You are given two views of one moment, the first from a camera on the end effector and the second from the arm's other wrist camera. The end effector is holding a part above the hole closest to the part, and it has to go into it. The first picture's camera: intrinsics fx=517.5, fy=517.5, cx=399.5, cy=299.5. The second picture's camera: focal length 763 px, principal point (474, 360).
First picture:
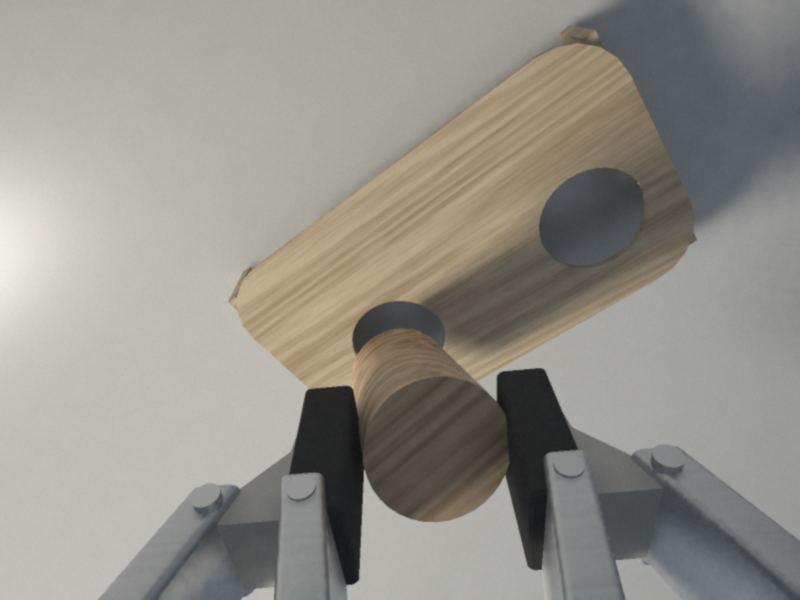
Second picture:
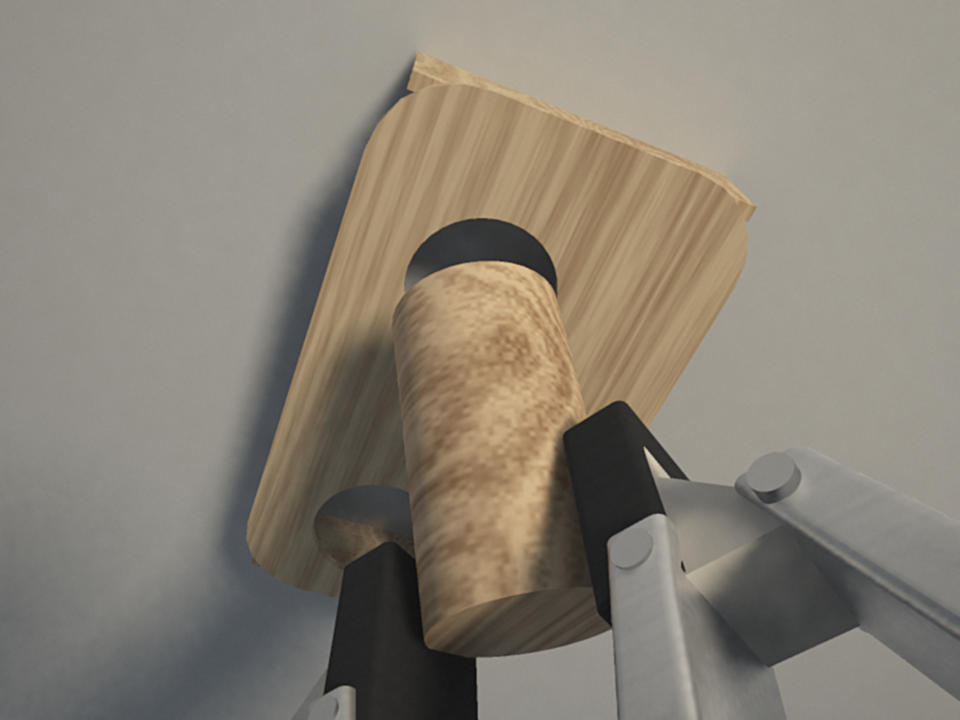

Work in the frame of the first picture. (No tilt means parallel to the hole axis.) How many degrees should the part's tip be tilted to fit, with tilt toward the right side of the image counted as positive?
7°
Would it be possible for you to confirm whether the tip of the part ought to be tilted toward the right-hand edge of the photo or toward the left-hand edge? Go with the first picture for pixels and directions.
It ought to be tilted toward the right-hand edge.
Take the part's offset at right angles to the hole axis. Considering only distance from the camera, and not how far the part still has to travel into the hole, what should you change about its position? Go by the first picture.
Move it closer to the camera
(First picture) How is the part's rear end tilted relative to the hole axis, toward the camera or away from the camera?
toward
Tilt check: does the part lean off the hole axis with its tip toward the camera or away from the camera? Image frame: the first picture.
away
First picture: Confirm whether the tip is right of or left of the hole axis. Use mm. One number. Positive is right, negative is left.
0.1
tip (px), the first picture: (401, 377)
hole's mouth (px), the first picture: (399, 341)
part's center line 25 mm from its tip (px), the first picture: (415, 405)
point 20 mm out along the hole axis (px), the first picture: (400, 384)
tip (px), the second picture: (475, 318)
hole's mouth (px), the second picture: (480, 291)
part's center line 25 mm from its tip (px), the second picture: (499, 449)
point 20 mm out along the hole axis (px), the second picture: (484, 345)
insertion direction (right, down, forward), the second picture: [-0.02, -0.51, 0.86]
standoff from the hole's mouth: 14.1 mm
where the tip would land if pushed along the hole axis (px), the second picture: (473, 282)
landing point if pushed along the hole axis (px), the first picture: (399, 347)
